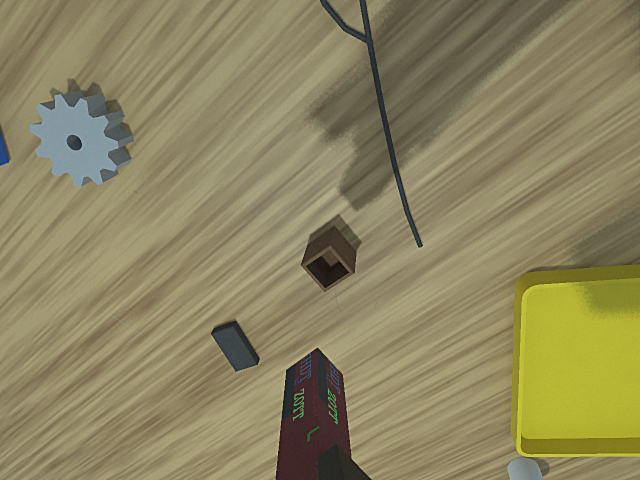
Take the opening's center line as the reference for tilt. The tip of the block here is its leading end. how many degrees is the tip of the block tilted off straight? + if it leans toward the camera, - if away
-7.8°
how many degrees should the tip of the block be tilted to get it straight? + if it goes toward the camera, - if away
+7.8°
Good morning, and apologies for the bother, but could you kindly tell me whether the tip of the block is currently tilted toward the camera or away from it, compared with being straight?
Away
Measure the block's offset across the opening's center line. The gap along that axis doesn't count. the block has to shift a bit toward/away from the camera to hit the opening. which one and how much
away, 2.6 mm
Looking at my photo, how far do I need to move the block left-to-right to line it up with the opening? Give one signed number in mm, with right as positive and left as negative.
-3.1 mm
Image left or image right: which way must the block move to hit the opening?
Image left
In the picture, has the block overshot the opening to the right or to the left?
It has overshot to the right.
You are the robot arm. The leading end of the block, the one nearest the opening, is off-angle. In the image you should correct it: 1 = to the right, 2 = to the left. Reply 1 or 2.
1
